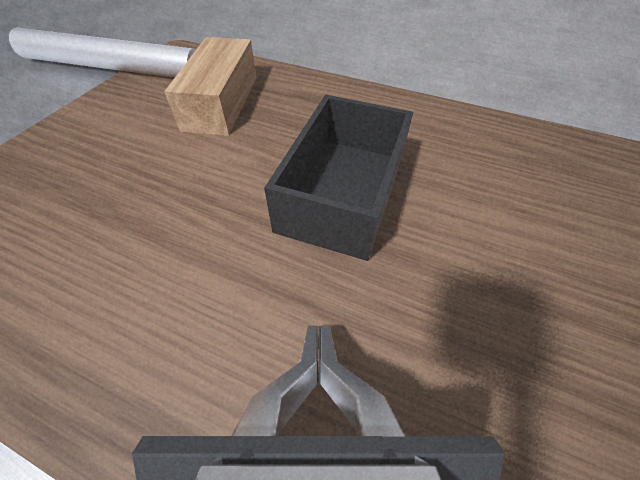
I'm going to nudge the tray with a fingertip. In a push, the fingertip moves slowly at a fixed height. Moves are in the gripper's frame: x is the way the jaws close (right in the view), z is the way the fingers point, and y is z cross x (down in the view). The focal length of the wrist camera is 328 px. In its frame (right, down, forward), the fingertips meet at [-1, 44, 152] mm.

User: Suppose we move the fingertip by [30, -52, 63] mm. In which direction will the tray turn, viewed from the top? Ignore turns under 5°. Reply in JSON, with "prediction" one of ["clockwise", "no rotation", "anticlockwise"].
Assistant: {"prediction": "anticlockwise"}

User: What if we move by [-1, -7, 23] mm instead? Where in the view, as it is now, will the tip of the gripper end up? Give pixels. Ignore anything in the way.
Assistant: [316, 301]

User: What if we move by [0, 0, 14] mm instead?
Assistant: [318, 321]
